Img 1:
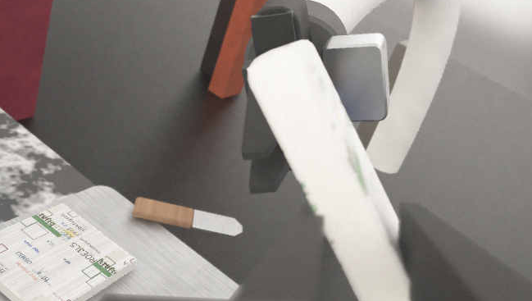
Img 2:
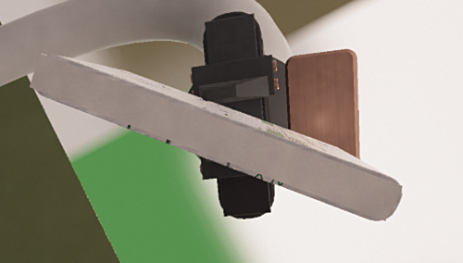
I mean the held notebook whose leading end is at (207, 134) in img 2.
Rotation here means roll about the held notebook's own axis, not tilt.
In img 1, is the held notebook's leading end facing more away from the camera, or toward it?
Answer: away
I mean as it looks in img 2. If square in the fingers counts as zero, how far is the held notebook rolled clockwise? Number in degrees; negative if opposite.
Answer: 28
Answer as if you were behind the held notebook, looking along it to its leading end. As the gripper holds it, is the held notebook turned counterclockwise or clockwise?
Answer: counterclockwise
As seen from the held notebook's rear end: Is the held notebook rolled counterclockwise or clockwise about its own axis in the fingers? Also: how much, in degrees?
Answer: counterclockwise, 28°
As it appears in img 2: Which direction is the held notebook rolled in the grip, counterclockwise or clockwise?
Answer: clockwise
